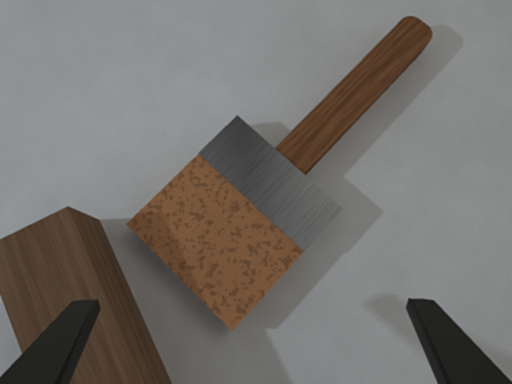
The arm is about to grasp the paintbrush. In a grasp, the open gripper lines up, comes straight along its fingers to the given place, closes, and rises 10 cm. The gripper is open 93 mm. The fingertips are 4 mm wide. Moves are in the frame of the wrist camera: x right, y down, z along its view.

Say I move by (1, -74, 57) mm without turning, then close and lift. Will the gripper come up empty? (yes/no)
yes

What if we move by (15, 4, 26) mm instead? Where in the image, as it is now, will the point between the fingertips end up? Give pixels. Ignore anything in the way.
(295, 295)

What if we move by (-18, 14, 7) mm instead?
(198, 340)

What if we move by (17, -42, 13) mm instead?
(305, 167)

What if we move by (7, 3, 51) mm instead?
(271, 277)

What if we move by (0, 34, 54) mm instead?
(254, 345)

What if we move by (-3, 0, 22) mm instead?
(244, 286)
